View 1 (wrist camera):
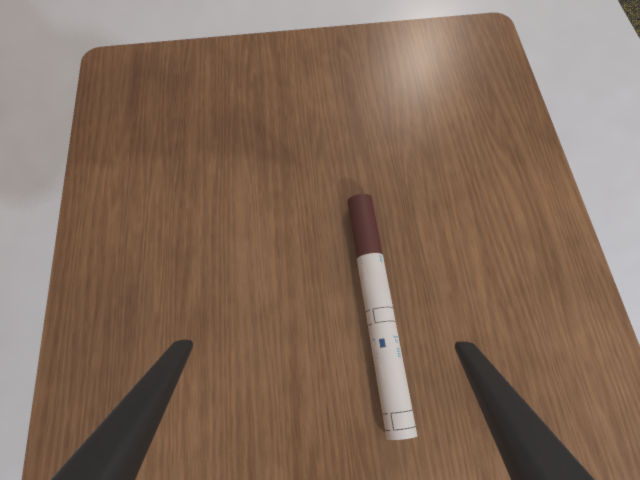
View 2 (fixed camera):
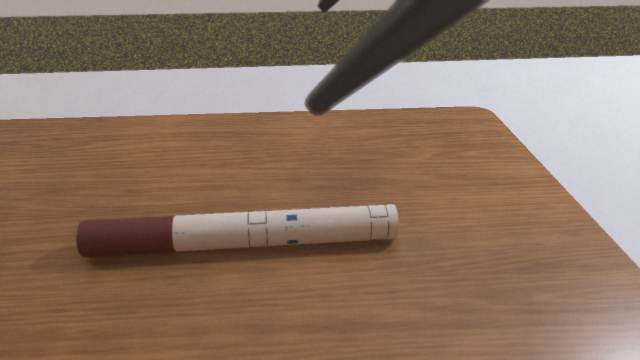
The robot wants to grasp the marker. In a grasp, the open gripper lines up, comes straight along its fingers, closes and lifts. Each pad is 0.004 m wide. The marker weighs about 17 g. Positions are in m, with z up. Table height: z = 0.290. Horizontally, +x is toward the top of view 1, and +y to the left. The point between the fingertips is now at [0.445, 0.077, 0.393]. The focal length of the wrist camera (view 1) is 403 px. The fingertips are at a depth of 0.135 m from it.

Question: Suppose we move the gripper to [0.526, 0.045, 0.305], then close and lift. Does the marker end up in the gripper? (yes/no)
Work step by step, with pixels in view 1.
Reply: Open fingertips: [302, 226] and [446, 227]
Their height above the table: 0.015 m
Way in: clear.
The fingers overlap it by 0.004 m from their tips.
They meet a corner or a slope.
That's too steep for friction to hold.
Answer: no

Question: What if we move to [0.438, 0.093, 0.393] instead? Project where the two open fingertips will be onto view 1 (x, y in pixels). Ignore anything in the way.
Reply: [140, 366] and [406, 368]

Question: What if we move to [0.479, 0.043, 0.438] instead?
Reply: [282, 189] and [619, 189]

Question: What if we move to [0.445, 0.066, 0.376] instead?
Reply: [235, 349] and [470, 350]
